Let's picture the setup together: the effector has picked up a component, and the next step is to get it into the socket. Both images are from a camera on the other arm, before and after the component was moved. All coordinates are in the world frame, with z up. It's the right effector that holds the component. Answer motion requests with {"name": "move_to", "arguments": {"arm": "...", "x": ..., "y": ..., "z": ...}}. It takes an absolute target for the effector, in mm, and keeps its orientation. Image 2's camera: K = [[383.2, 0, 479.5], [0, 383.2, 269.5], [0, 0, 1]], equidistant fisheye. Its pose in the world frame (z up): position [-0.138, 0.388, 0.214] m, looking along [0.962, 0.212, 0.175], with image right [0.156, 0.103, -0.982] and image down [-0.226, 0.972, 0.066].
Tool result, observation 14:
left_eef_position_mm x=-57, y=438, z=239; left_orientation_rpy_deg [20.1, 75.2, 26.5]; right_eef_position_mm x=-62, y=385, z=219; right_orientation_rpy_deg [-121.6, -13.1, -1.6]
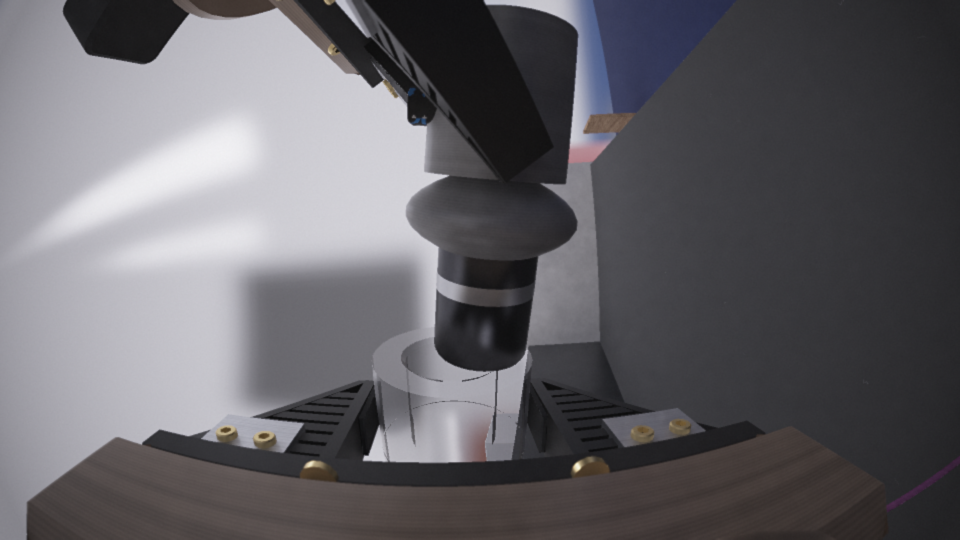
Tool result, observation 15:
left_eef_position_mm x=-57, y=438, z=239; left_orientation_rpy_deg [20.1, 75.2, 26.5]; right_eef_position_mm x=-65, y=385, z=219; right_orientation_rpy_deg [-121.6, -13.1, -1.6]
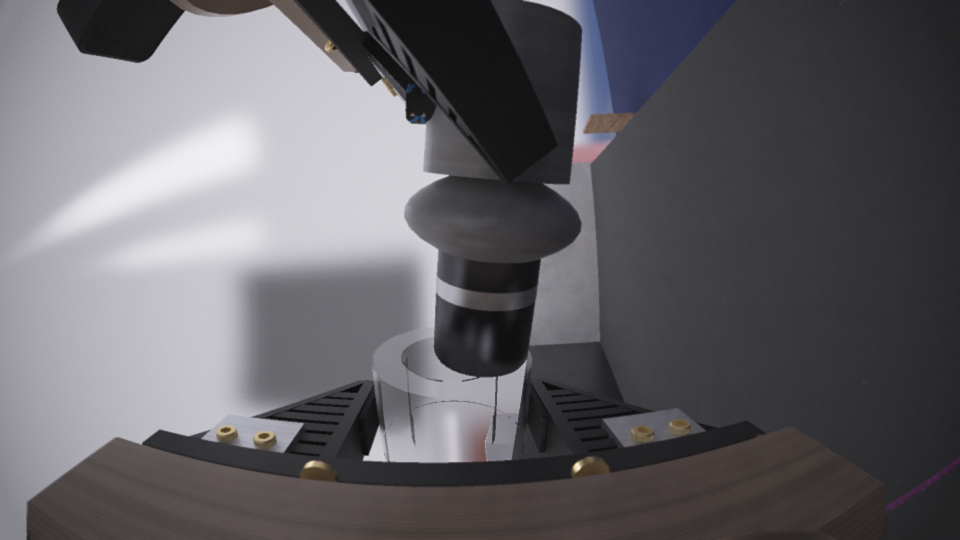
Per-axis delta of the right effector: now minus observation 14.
x=-3, y=0, z=0

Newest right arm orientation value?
[-121.6, -13.1, -1.6]
